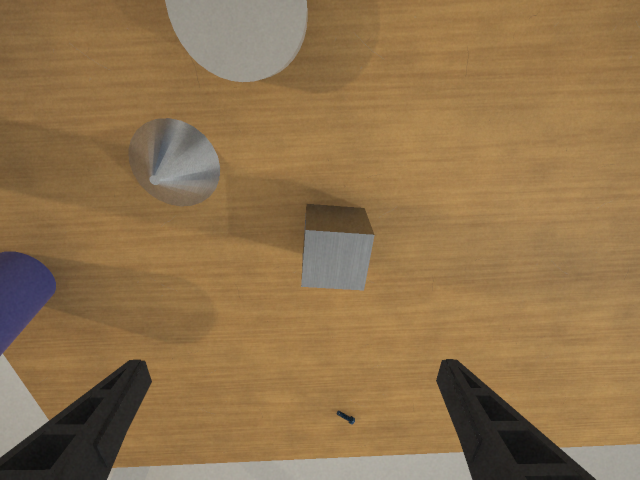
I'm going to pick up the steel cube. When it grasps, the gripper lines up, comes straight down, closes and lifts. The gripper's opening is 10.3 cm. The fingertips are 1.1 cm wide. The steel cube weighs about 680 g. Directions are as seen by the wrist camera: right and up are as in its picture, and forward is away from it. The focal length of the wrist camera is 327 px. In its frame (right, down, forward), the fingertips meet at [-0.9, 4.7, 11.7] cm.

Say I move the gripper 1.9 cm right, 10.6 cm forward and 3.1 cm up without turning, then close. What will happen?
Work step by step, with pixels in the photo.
Open fingertips: [258, 261] and [409, 263]
Their height above the table: 4.1 cm
Way in: clear.
The fingers overlap it by 0.3 cm from their tips.
Width at the pads: 4.4 cm
Once gripped, the pads press on it head-on.
Weight: about 680 g
Center of mass: [334, 245], 0.3 cm horizontally from the middle of where it's gripped
The pads can hold that.
Answer: It's held firmly, and lifts cleanly.

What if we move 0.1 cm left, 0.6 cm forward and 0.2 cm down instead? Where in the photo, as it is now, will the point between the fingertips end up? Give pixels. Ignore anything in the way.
[294, 369]

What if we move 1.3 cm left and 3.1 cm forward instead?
[272, 342]
